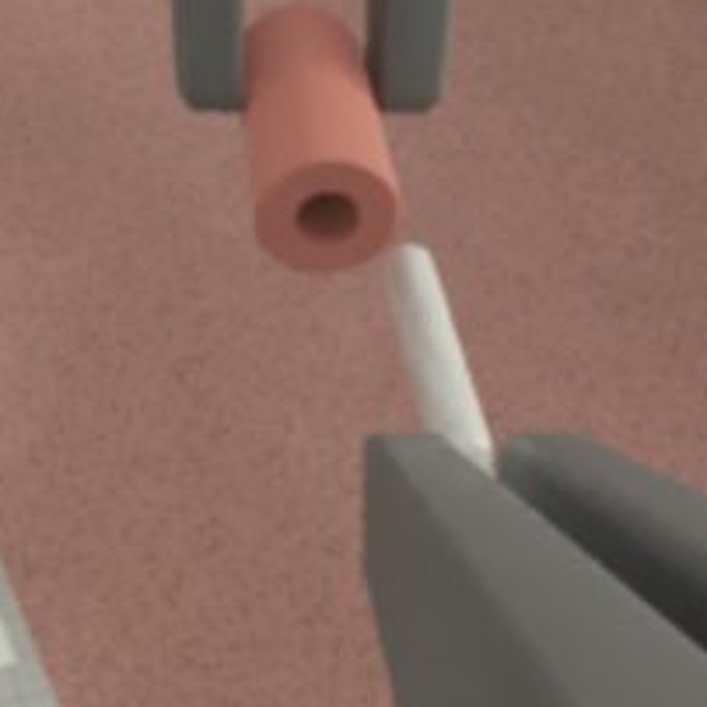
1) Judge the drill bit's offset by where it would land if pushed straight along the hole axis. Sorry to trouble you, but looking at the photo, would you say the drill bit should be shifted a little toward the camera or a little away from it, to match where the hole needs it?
toward
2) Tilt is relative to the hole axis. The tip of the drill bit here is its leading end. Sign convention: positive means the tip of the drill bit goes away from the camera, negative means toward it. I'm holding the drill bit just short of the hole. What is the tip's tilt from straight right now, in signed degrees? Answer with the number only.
2.6
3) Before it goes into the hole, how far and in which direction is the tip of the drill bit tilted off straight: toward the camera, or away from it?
2.6° away from the camera
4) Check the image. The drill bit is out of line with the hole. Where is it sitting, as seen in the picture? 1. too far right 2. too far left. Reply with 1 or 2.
1
